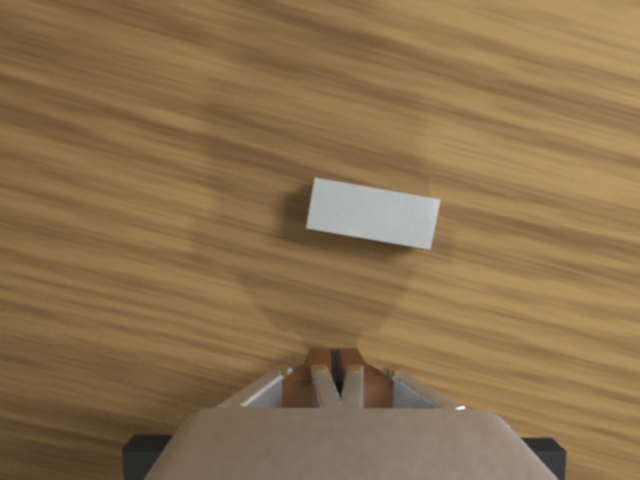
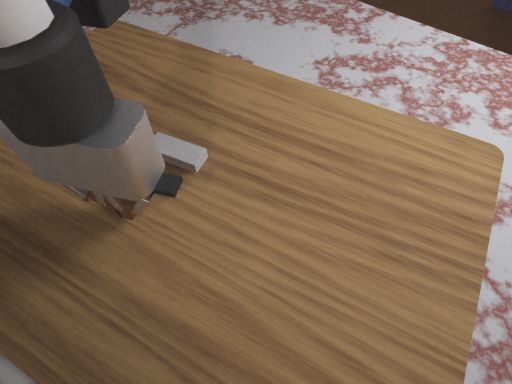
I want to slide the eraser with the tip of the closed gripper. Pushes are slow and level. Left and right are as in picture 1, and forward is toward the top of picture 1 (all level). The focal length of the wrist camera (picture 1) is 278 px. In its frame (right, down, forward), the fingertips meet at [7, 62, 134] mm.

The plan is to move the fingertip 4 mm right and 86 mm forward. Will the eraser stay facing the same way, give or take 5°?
No

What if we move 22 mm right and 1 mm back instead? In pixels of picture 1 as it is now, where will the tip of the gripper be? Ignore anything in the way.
[378, 370]

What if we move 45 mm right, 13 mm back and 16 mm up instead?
[439, 416]
